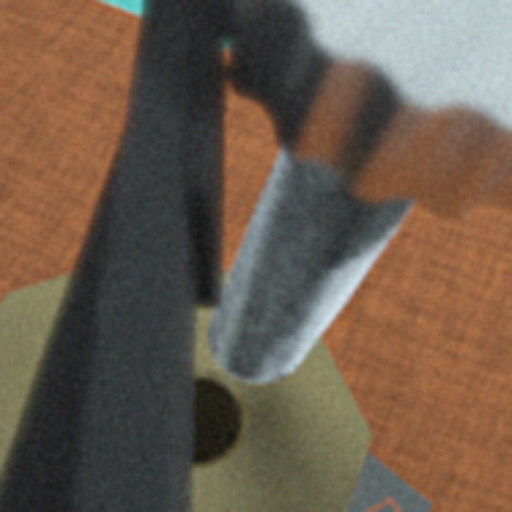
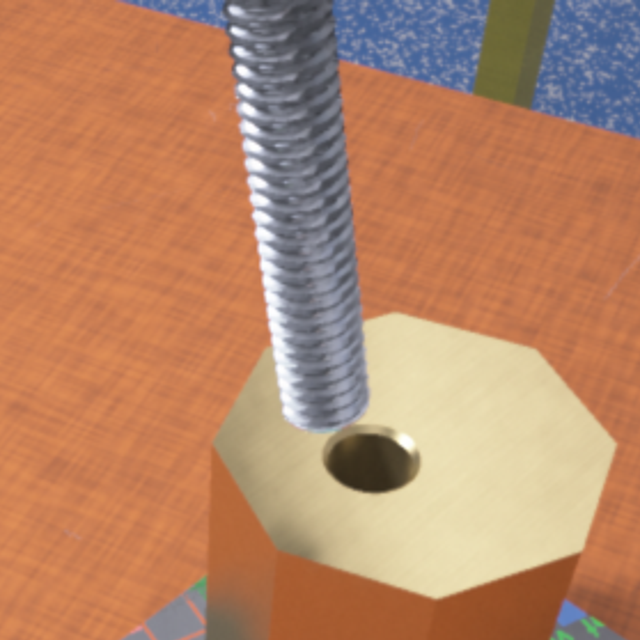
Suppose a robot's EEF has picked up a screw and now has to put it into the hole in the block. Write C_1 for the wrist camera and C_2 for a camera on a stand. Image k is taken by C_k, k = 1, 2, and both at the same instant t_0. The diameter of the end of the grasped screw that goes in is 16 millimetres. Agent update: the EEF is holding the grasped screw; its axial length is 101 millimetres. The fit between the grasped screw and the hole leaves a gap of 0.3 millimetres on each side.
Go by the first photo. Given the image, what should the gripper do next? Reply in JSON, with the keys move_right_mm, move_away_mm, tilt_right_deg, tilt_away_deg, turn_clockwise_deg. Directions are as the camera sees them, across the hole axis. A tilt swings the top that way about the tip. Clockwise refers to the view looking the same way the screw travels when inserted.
{"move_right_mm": -11.6, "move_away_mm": -5.7, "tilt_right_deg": -10, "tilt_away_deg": 6, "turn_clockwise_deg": 0}
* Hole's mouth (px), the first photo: (194, 417)
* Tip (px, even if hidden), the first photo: (255, 339)
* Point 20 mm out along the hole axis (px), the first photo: (185, 378)
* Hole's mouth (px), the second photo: (371, 458)
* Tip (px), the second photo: (326, 407)
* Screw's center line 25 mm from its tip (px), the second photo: (311, 286)
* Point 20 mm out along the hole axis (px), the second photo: (384, 377)
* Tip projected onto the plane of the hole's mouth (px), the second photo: (317, 484)
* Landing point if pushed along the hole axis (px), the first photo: (256, 380)
